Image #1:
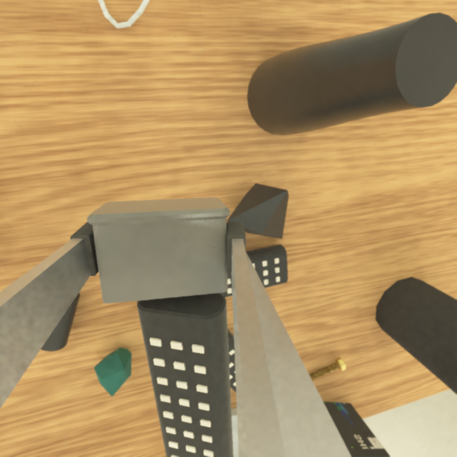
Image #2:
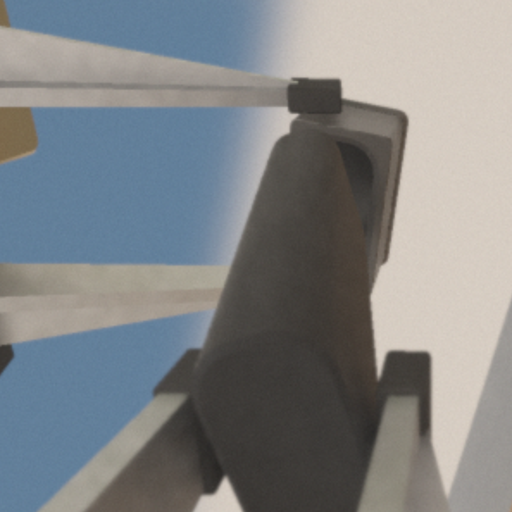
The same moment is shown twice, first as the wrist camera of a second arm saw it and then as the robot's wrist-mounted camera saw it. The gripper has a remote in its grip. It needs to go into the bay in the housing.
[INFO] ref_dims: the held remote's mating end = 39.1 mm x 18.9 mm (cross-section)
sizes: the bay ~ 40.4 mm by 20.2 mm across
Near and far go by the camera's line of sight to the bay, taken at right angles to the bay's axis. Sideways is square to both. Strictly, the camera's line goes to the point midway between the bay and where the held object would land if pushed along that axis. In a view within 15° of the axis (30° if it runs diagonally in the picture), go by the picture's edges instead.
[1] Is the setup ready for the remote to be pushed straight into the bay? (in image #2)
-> Not yet. Swing the remote's tail end 7° to the left and 6° further from the camera, pivoting on its leading end. Turn it 23° clockwise, as seen from its tail end. Move the remote 5.0 mm to the right and 3.5 mm further from the camera. Then slide it straight in.
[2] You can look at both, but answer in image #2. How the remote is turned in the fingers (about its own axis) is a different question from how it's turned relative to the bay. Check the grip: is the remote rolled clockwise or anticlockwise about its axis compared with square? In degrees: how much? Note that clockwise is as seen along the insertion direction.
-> 13° anticlockwise
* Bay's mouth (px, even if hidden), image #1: (168, 283)
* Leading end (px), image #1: (181, 299)
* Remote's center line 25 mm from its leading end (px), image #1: (186, 342)
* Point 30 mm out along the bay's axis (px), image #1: (172, 342)
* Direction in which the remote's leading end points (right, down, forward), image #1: [-0.03, -0.92, -0.40]
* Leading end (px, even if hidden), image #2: (319, 200)
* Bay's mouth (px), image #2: (332, 213)
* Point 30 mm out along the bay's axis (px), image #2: (313, 247)
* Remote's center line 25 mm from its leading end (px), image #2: (317, 226)
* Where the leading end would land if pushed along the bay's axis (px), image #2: (323, 193)
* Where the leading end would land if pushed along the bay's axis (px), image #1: (180, 285)
